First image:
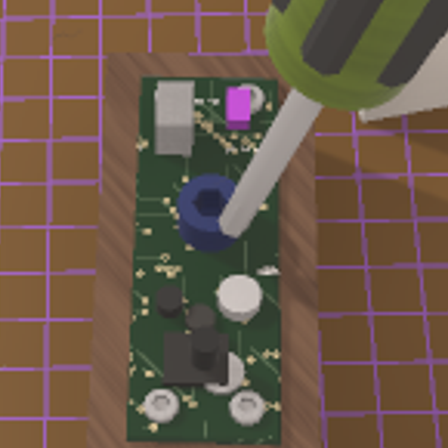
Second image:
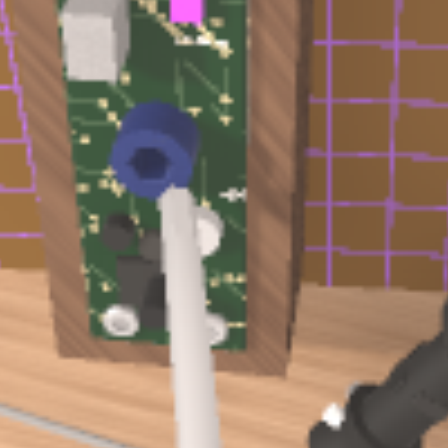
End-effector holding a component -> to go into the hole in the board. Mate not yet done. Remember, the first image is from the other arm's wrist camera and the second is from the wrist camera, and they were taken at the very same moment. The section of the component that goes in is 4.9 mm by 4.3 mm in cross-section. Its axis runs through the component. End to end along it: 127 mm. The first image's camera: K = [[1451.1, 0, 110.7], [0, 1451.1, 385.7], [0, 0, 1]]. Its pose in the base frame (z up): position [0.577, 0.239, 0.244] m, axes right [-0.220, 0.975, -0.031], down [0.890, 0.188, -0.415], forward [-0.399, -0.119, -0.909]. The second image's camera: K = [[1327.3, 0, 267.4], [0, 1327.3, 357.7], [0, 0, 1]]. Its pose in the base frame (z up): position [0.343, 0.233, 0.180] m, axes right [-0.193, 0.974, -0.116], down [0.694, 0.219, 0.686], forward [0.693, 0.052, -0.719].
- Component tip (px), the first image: [232, 225]
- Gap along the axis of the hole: 0.6 mm
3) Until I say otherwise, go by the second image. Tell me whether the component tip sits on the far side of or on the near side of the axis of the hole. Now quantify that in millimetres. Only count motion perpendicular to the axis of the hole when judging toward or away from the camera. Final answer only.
3.5 mm to the far side
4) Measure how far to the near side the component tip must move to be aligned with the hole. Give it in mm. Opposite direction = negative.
3.5
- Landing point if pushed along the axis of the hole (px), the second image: [177, 195]
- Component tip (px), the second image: [177, 198]
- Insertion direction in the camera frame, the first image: [0.03, 0.41, 0.91]
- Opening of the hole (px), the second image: [151, 165]
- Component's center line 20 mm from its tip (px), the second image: [186, 302]
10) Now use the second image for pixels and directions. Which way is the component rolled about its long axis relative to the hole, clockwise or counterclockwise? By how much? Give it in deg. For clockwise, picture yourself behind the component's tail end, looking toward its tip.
Hard to tell from this view: somewhere between 33° clockwise and 4° clockwise. I'd look again from closer, or from another side.
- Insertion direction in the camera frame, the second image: [0.12, -0.69, 0.72]
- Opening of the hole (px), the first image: [211, 202]
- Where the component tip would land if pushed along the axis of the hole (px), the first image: [231, 226]
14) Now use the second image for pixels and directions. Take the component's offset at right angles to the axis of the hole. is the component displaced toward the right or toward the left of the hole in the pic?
toward the right
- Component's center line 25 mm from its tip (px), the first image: [276, 150]
